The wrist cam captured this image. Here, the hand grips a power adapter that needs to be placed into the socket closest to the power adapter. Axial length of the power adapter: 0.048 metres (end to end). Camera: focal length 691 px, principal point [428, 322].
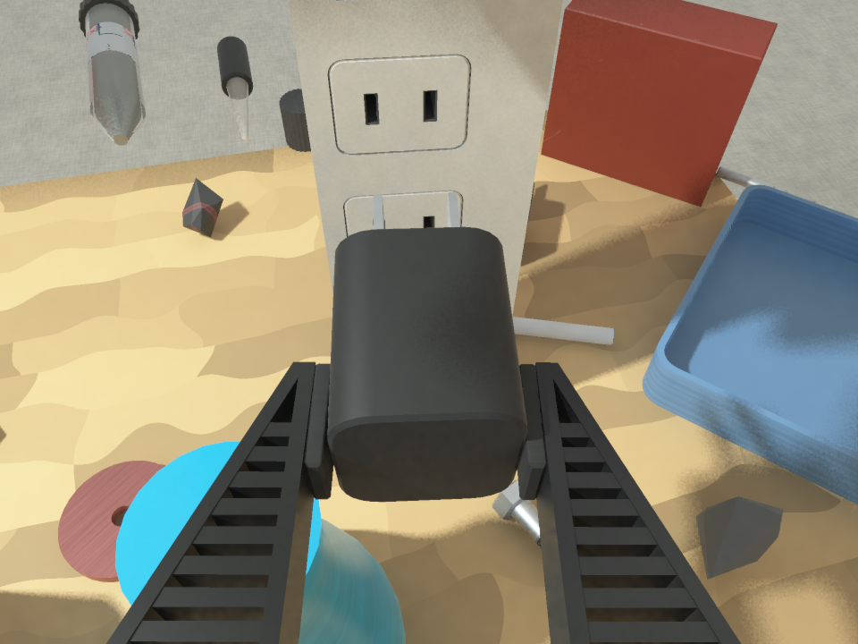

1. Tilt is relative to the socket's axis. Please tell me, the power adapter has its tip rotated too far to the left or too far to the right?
Too far to the right.
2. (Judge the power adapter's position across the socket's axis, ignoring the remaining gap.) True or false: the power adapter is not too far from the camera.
True
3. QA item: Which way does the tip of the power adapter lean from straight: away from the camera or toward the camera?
The tip leans 4° toward the camera.
